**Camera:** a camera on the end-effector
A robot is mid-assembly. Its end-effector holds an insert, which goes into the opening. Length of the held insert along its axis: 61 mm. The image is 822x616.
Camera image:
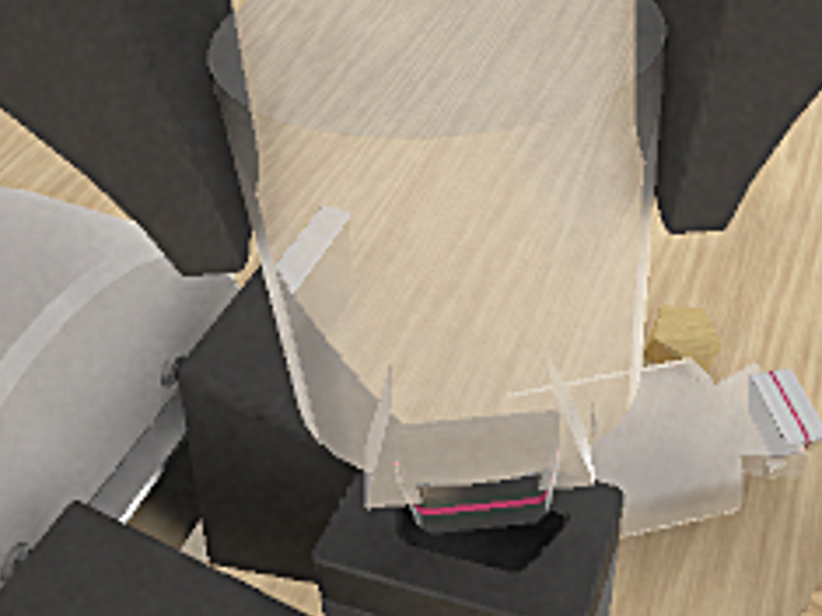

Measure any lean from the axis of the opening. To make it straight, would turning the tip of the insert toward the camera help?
Yes
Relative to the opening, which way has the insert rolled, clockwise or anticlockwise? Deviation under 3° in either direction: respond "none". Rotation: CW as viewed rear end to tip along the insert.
anticlockwise
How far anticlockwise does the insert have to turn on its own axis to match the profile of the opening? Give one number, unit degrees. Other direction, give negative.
-24
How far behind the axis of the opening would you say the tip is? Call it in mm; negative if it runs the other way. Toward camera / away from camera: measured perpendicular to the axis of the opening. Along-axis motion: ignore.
1.5
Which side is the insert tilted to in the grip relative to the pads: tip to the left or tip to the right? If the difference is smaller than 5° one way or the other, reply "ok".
ok
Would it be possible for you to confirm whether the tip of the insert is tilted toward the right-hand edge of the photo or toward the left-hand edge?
It is tilted toward the right-hand edge.
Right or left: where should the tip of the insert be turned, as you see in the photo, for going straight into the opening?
left
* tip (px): [481, 497]
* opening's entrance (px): [473, 521]
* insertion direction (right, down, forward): [-0.03, 0.76, 0.65]
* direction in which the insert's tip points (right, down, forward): [0.01, 0.72, 0.70]
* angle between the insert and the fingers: 0°
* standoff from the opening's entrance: 2.3 mm
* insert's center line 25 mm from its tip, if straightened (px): [479, 340]
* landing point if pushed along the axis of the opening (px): [481, 510]
